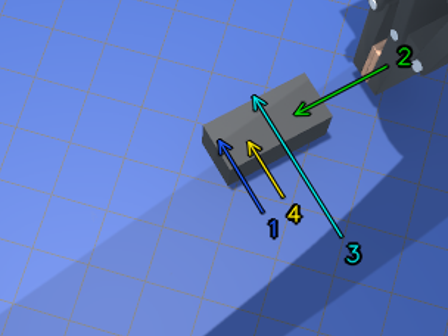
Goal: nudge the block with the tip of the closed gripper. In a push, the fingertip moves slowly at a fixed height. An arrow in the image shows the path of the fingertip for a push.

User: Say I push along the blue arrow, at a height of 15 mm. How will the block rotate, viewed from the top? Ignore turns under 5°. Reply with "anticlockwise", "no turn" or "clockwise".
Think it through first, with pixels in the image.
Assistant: The push goes from (262, 212) to (219, 141).
In the image, it goes mostly up.
The center of mass is at (265, 129). Projected to the push's height, it's at (266, 125).
The push's line passes left of the center of mass.
Pushing up, left of the center of mass, turns it clockwise.
Answer: clockwise
